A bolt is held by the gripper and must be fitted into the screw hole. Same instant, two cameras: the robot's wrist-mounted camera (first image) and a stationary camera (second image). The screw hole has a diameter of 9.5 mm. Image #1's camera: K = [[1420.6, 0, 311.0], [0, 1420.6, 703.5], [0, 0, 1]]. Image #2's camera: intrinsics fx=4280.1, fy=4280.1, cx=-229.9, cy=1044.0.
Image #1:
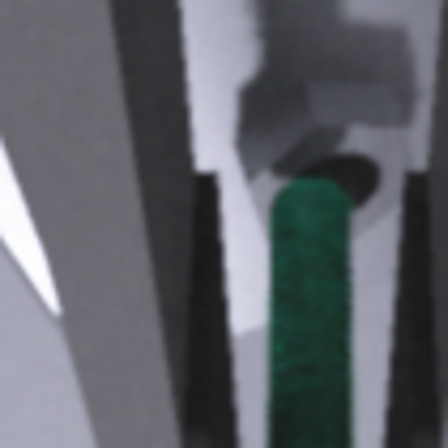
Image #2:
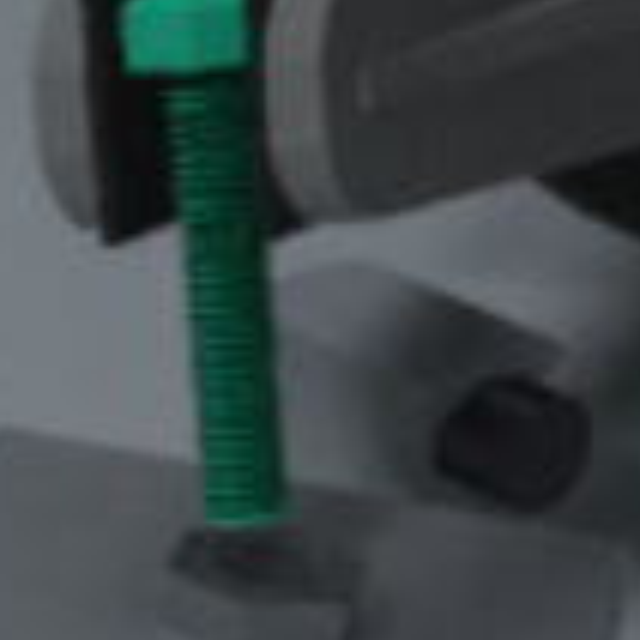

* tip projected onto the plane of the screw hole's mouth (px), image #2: [241, 548]
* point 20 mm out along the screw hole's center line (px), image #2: [299, 343]
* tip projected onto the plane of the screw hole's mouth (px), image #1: [302, 182]
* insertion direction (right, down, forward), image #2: [-0.07, 0.86, 0.50]
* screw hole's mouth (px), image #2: [267, 565]
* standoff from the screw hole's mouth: 3.0 mm
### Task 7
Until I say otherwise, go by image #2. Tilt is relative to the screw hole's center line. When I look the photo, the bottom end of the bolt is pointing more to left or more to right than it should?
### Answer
right
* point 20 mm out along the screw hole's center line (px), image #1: [393, 362]
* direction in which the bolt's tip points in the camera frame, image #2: [0.11, 0.94, 0.31]
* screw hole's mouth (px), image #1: [335, 187]
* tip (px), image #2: [245, 516]
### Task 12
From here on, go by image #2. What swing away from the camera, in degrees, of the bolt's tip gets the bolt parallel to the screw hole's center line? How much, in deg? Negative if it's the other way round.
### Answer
11
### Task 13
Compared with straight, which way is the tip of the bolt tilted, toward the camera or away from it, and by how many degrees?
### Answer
Toward the camera, 11°
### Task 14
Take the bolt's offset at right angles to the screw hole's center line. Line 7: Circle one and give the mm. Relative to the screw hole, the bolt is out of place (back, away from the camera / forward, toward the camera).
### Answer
Back, away from the camera, 2.9 mm
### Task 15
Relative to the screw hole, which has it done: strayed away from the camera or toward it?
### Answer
away
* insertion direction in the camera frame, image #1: [-0.26, -0.91, 0.32]
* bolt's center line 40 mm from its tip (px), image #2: [209, 38]
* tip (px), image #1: [310, 207]
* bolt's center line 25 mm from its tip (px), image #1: [310, 427]
